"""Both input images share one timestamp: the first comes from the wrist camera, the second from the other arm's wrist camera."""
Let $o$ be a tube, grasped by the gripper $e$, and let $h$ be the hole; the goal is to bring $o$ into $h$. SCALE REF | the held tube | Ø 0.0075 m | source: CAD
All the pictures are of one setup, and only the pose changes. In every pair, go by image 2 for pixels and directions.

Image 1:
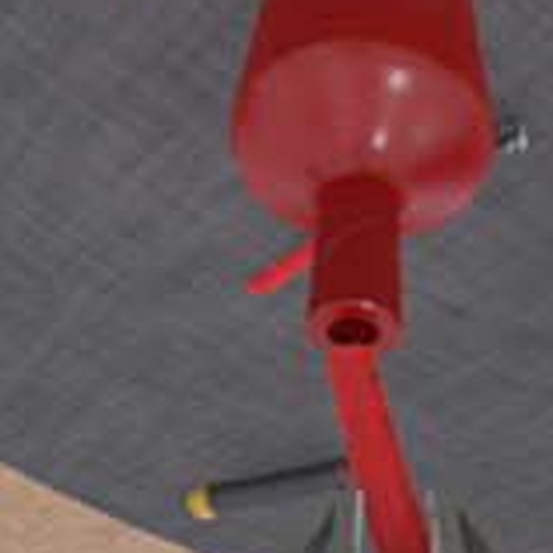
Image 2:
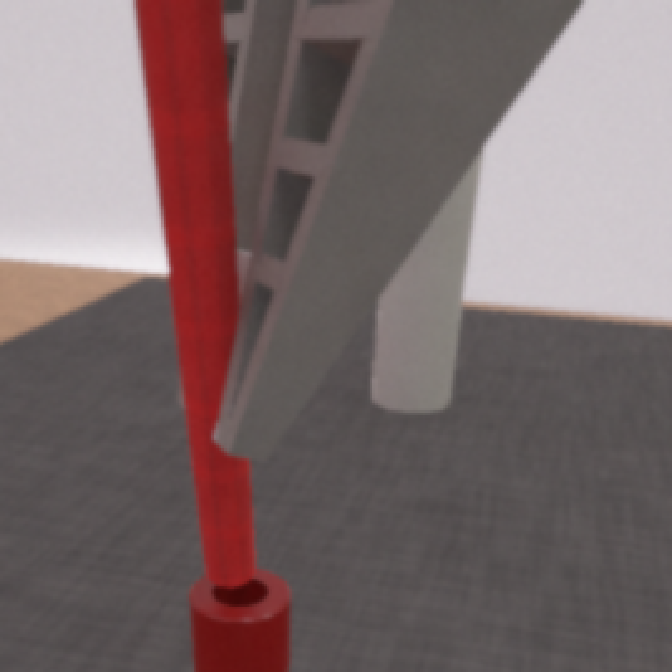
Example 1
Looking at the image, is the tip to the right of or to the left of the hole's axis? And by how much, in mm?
Left, 1.4 mm
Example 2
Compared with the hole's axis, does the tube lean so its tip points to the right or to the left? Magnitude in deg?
Right, 2.3°
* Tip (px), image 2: [230, 568]

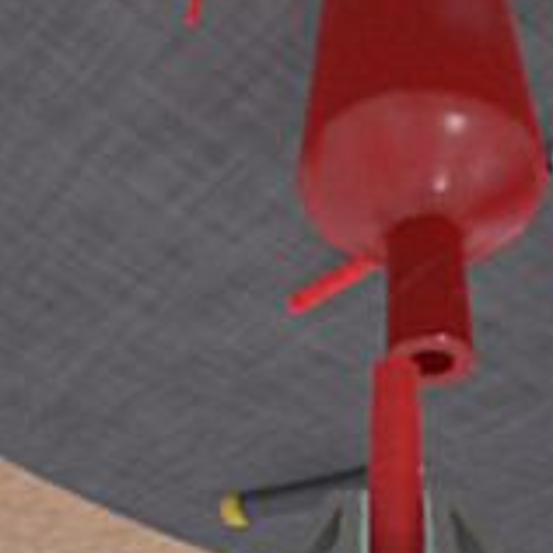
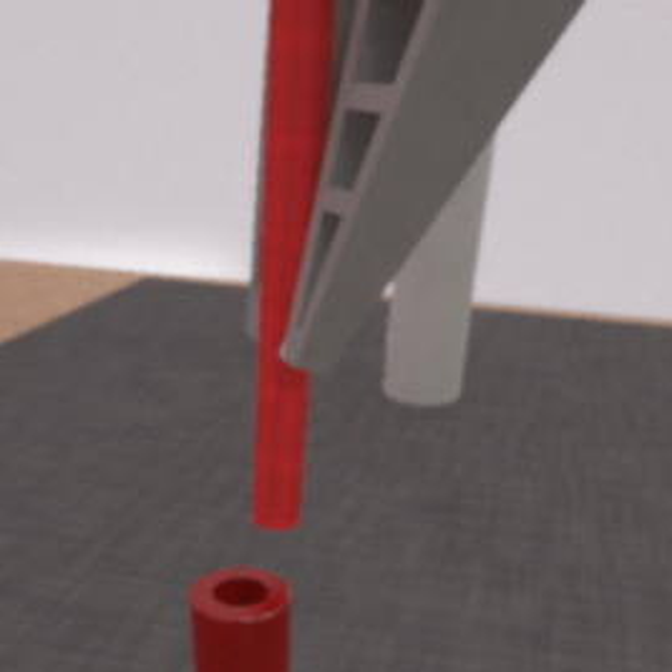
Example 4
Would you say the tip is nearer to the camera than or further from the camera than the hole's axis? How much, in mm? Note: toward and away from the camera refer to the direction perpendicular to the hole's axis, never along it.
Further, 9.2 mm
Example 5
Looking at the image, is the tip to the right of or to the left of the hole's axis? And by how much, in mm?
Right, 5.6 mm
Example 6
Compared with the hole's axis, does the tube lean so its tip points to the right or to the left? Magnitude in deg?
Left, 2.5°
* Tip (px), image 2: [276, 519]

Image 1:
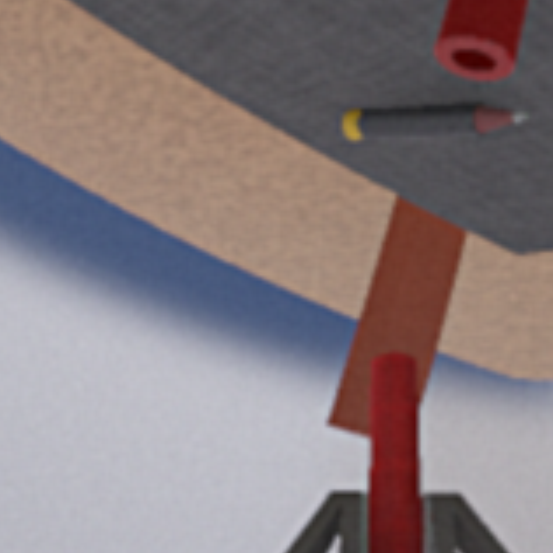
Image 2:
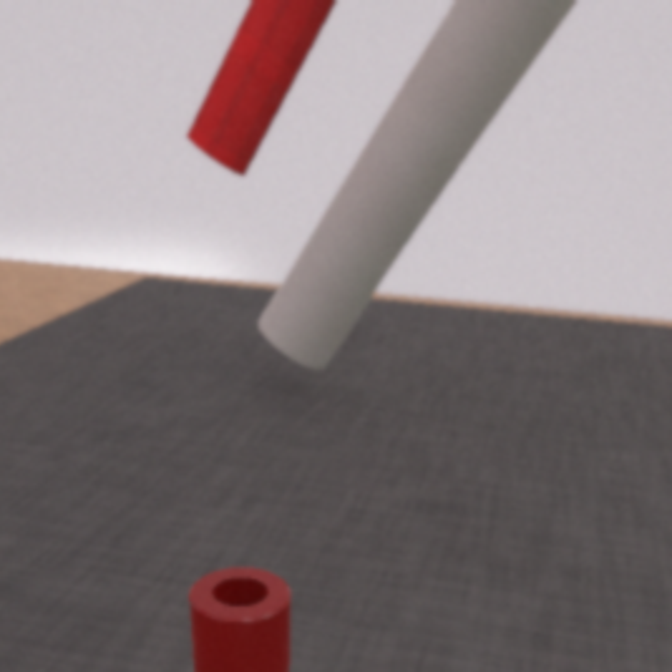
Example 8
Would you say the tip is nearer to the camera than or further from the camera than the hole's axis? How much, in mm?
Nearer, 1.0 mm
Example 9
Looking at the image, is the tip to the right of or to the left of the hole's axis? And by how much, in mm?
Left, 1.6 mm
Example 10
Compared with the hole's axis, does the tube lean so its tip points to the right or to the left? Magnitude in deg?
Left, 30.6°
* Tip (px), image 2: [216, 155]

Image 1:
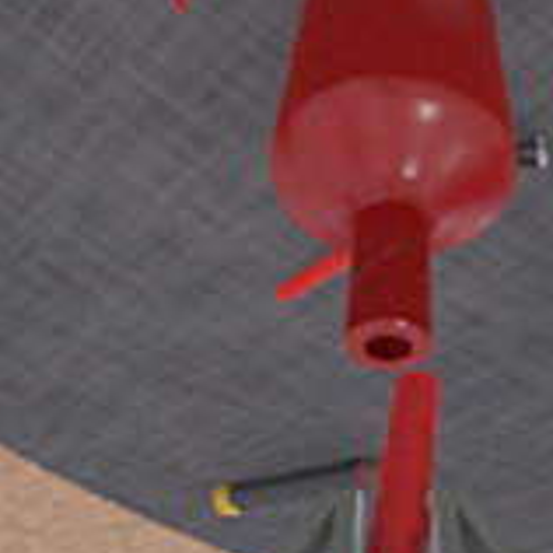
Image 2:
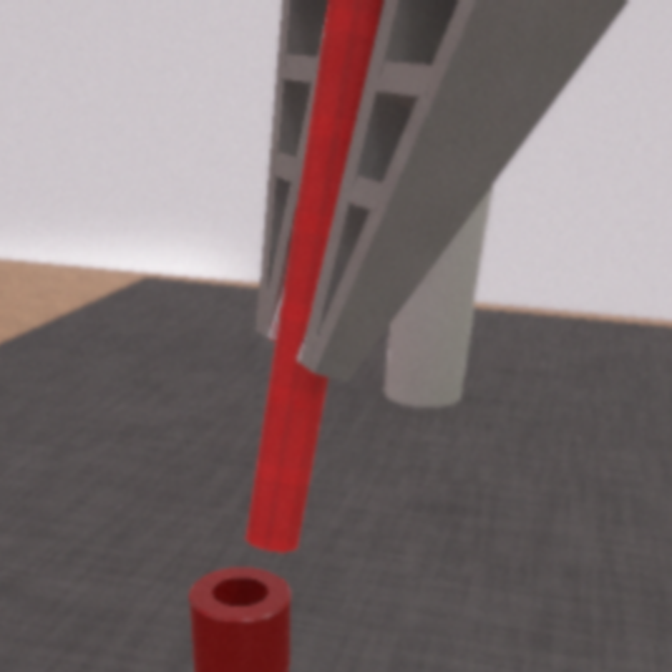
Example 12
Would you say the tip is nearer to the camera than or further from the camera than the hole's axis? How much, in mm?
Nearer, 3.3 mm
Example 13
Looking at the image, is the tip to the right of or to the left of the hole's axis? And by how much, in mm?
Right, 4.7 mm
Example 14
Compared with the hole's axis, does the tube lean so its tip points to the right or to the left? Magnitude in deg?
Left, 9.2°
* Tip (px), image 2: [271, 542]

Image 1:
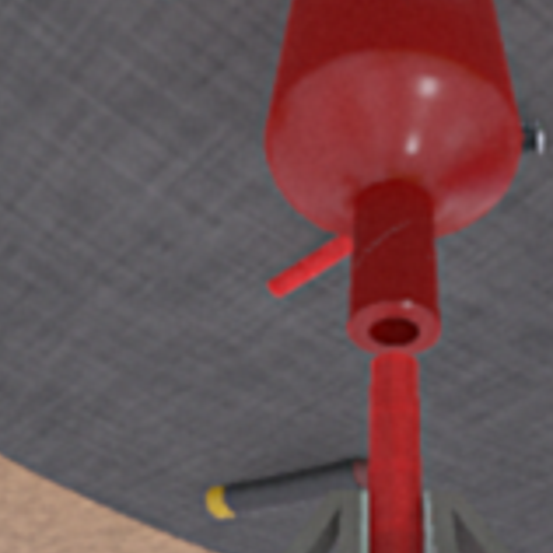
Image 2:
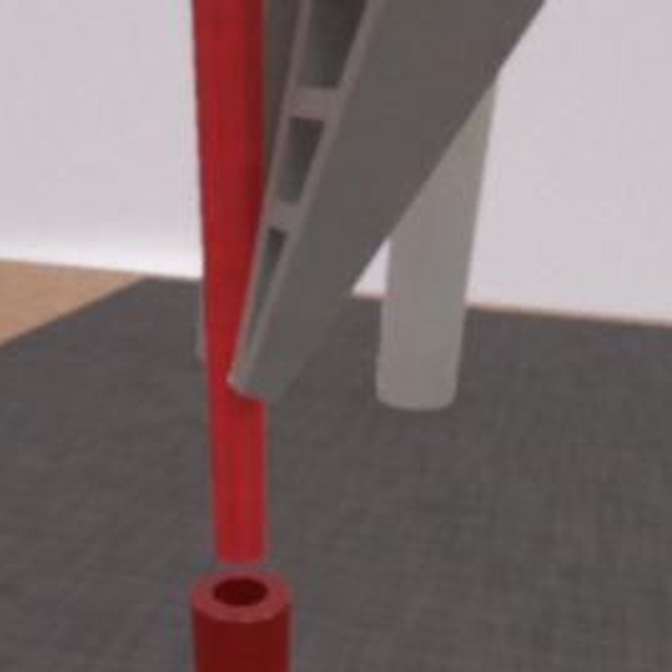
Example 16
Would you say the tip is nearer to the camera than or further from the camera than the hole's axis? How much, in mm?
0.0 mm
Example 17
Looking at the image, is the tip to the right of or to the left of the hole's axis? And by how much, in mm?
0.0 mm
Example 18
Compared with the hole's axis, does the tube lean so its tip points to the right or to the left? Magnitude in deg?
0.0°
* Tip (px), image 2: [239, 551]

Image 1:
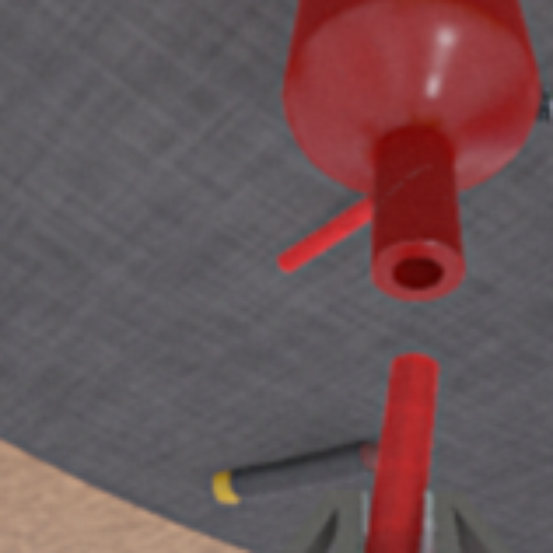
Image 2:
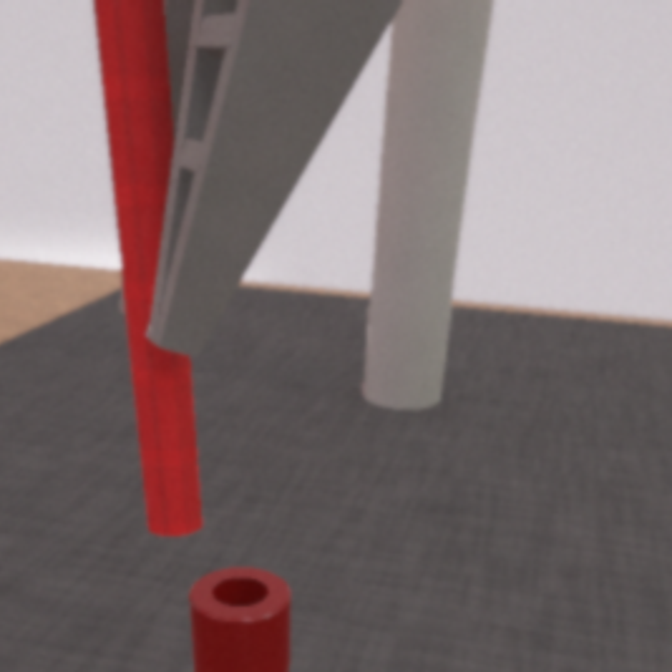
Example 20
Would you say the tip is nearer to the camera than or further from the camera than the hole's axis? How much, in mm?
Nearer, 2.6 mm
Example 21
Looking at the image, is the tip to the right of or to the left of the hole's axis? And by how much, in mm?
Left, 8.9 mm
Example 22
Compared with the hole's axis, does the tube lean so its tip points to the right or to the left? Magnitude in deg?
Right, 1.2°
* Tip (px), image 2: [175, 526]
